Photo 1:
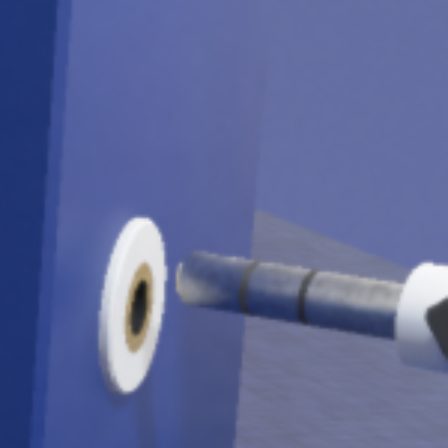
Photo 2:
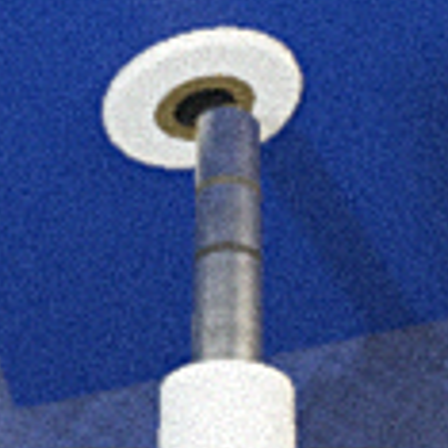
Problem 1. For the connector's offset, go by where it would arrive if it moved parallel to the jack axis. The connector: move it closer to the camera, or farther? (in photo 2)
Farther

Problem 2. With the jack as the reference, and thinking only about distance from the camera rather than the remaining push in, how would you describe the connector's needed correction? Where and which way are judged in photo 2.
Further from the camera

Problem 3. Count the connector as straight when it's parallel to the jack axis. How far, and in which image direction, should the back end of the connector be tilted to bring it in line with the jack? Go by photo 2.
13° to the right

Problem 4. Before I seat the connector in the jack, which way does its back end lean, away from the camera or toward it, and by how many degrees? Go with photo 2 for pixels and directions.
Toward the camera, by 3 degrees.

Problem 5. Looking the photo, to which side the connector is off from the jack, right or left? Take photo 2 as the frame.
Right

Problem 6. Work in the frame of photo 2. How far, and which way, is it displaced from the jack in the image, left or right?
2.0 mm right

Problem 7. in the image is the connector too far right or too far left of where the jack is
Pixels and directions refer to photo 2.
too far right
